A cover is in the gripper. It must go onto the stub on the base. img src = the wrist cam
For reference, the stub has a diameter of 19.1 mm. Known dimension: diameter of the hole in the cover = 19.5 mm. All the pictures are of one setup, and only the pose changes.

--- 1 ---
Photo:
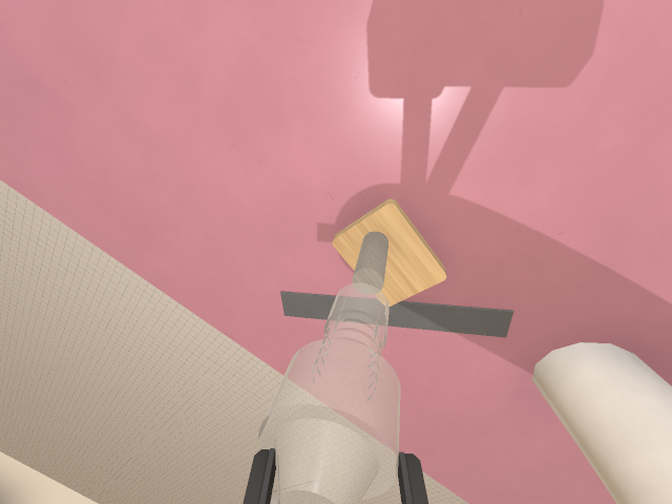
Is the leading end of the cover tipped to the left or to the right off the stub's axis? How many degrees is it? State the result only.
Right, 1°
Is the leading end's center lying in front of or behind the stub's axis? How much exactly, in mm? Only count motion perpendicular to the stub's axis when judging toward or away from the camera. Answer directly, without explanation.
In front, 4 mm
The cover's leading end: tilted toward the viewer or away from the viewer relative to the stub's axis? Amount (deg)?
Away, 5°
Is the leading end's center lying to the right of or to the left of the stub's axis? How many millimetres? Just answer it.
Left, 1 mm
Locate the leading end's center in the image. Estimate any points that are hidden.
[361, 306]
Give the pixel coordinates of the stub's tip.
[367, 281]
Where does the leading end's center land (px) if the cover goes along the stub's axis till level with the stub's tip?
[367, 276]

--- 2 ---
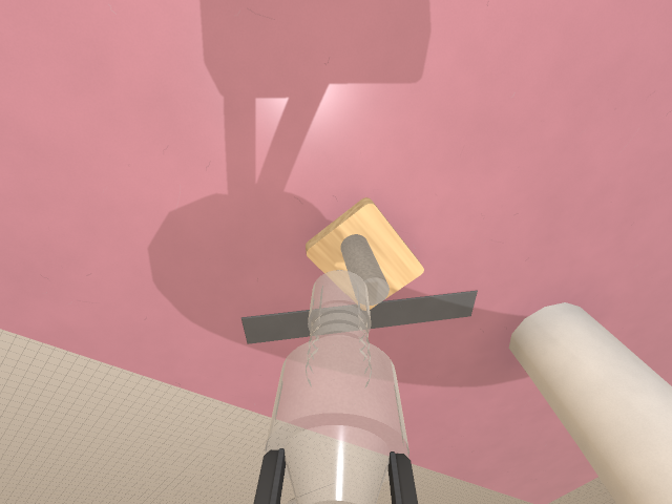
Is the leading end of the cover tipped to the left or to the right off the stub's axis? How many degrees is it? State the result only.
Right, 9°
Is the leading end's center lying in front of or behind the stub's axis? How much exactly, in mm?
In front, 11 mm
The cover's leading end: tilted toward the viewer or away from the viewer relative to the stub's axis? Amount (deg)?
Away, 3°
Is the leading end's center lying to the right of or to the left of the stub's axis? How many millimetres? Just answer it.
Left, 16 mm
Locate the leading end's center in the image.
[340, 292]
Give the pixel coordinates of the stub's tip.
[372, 292]
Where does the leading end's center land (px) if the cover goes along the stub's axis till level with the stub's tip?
[338, 286]

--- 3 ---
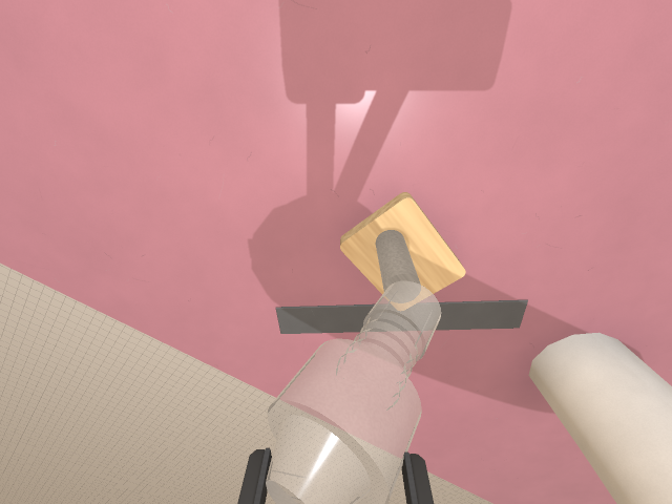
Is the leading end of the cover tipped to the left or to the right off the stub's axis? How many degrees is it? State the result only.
Right, 28°
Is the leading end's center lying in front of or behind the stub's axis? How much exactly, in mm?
Behind, 1 mm
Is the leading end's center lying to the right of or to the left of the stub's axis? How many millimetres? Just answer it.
Right, 2 mm
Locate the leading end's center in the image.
[411, 305]
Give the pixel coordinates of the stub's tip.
[402, 289]
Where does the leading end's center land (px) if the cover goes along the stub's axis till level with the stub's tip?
[406, 289]

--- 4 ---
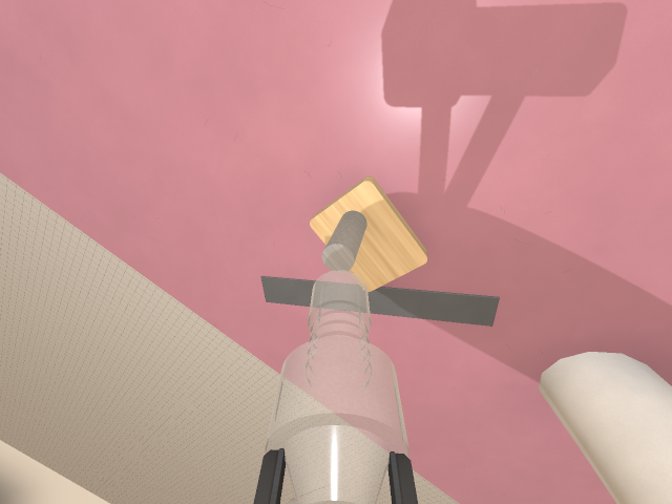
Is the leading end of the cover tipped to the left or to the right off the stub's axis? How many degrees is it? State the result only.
Left, 11°
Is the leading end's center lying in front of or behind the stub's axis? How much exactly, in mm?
Behind, 3 mm
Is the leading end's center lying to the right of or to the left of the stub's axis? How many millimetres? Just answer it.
Right, 8 mm
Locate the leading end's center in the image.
[340, 292]
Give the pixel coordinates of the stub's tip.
[338, 258]
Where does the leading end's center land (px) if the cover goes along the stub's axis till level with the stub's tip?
[348, 268]

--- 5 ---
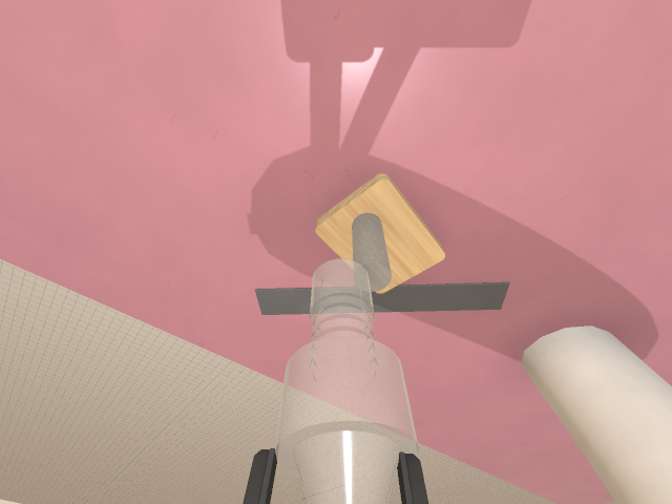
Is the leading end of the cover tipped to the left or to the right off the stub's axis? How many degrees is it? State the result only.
Left, 2°
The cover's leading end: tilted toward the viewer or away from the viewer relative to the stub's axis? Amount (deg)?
0°
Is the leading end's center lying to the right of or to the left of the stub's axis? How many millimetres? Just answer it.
Left, 16 mm
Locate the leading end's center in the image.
[340, 281]
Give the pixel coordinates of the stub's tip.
[372, 277]
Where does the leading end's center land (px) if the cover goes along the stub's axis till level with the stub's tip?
[340, 277]

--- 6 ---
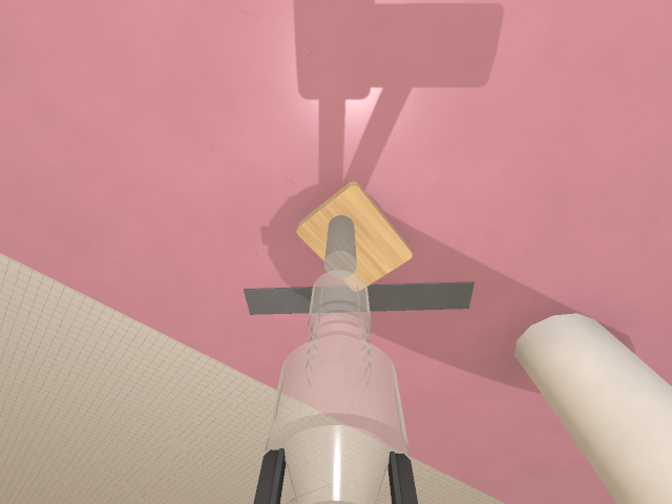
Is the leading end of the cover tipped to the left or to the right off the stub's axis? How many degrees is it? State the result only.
0°
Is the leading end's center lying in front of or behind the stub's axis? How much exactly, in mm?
0 mm
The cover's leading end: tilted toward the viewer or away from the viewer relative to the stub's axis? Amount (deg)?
0°
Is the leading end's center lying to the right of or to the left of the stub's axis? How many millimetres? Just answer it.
0 mm
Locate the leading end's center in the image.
[340, 292]
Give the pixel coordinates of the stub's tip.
[340, 264]
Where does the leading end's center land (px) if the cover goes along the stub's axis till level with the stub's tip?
[340, 264]

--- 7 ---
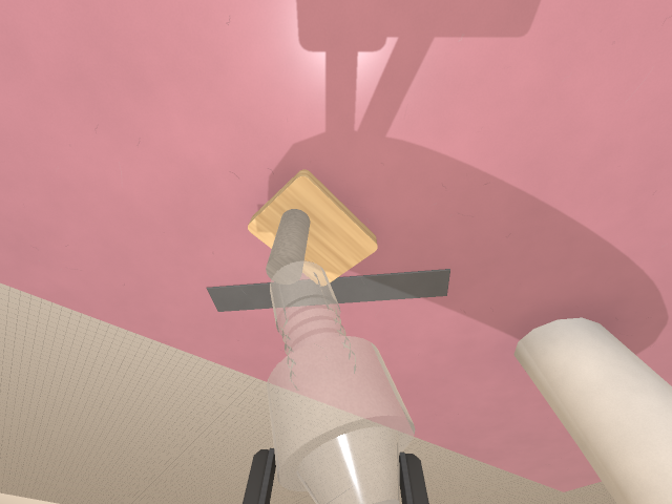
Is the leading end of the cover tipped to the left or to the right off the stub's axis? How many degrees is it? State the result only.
Left, 17°
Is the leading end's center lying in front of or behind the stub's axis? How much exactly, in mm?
In front, 5 mm
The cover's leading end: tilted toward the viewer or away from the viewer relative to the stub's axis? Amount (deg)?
Away, 4°
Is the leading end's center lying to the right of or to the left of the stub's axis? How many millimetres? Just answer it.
Right, 9 mm
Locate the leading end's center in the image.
[298, 283]
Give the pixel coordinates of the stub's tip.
[284, 271]
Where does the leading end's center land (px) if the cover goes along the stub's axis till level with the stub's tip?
[301, 267]

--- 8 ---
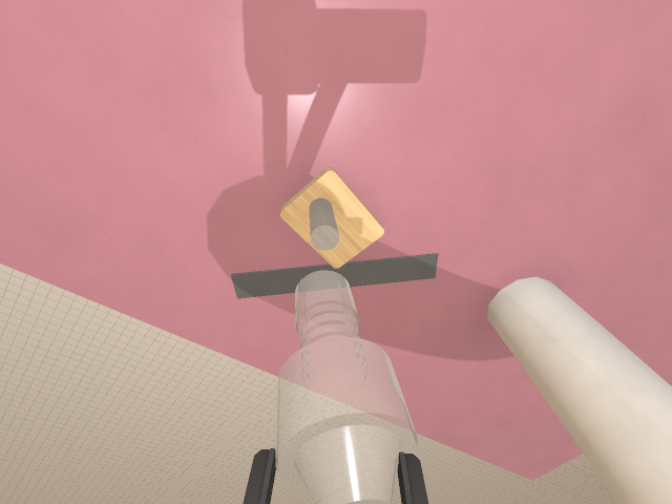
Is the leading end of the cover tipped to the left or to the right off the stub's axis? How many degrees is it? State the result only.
Left, 2°
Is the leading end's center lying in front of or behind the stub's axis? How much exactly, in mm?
Behind, 1 mm
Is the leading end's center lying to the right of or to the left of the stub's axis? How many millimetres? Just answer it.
Left, 5 mm
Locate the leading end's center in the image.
[322, 293]
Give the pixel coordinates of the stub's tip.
[324, 238]
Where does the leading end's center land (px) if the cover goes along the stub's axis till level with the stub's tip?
[317, 239]
